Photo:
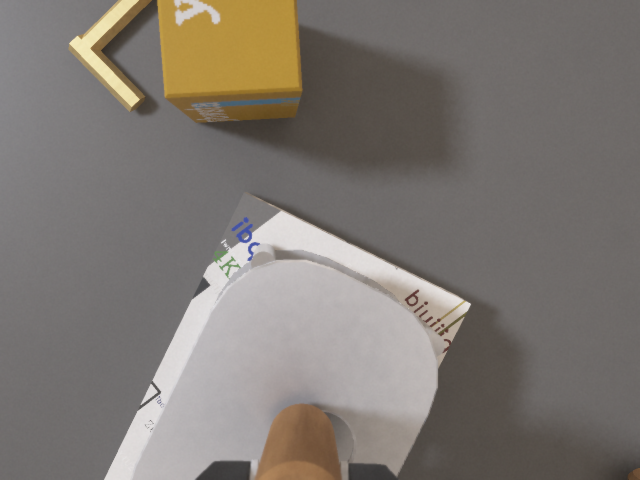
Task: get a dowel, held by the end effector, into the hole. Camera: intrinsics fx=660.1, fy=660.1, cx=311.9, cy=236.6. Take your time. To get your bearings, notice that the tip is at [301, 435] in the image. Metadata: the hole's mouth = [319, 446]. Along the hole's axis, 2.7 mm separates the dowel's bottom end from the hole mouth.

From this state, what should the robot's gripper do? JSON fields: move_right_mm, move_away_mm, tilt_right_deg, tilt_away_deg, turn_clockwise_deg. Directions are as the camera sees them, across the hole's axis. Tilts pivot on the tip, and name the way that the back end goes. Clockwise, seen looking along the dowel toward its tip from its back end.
{"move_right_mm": 3.3, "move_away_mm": 3.9, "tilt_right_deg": 2, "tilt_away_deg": 10, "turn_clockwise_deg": 0}
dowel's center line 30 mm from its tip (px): [299, 475]
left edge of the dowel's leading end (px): [275, 439]
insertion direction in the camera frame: [-0.05, -0.08, 1.00]
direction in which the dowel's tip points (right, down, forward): [0.00, 0.09, 1.00]
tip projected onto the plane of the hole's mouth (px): [301, 430]
